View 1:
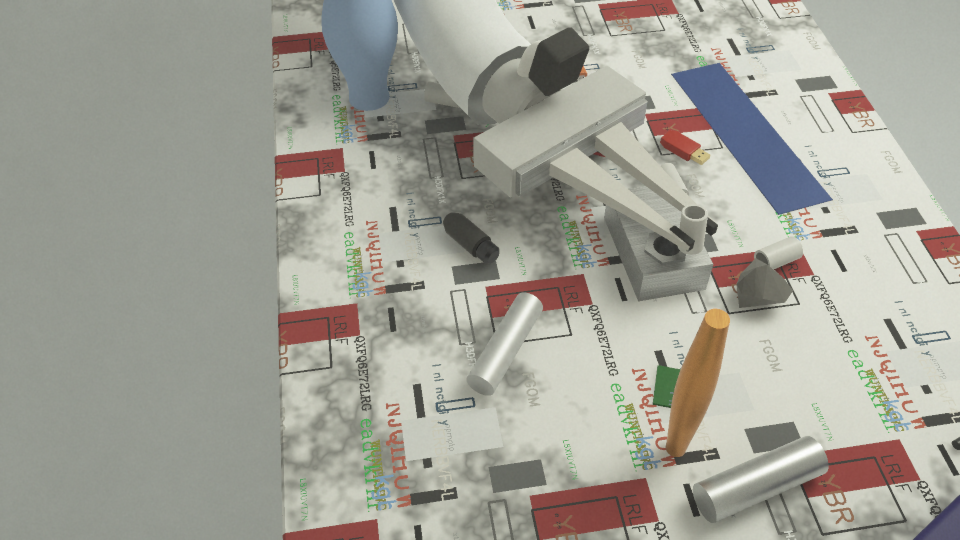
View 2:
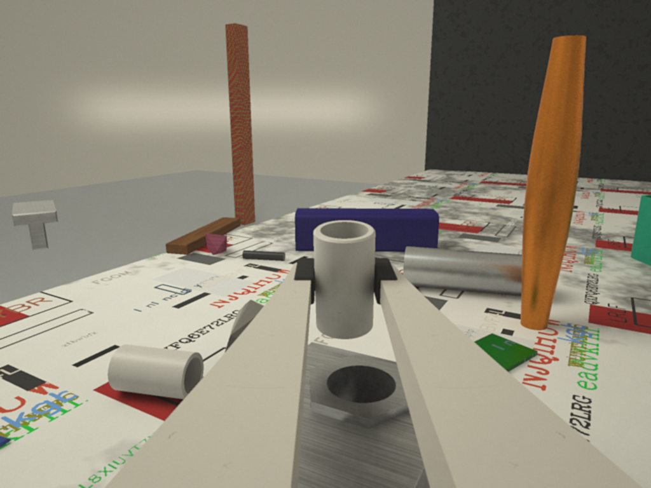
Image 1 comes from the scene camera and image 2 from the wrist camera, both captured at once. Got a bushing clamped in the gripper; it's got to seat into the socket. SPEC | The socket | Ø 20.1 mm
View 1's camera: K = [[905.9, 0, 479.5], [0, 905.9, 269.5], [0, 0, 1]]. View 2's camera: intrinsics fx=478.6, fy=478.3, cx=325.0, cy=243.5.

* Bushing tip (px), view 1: (690, 246)
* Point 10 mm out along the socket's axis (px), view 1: (669, 236)
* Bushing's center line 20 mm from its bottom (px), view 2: (344, 266)
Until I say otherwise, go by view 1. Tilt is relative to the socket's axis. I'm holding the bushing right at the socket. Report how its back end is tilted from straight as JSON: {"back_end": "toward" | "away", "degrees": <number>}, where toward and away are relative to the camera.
{"back_end": "away", "degrees": 4.6}
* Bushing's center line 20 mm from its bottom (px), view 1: (693, 225)
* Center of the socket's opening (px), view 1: (667, 245)
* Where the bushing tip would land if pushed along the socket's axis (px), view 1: (687, 256)
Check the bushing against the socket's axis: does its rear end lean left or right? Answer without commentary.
Left
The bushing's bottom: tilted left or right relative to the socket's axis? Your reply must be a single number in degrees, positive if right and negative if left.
5.2
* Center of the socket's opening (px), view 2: (361, 382)
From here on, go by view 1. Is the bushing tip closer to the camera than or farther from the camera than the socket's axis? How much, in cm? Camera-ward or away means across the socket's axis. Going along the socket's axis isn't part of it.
0.56 cm closer
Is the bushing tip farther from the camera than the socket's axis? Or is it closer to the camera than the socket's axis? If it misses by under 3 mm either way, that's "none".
Closer
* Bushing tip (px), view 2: (344, 323)
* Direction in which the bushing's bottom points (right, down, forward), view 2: [0.02, 0.93, 0.38]
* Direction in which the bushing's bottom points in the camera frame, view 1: [0.07, 0.72, 0.69]
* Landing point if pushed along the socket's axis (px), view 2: (344, 354)
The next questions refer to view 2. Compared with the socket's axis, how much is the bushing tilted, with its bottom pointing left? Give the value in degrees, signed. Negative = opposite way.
-0.6
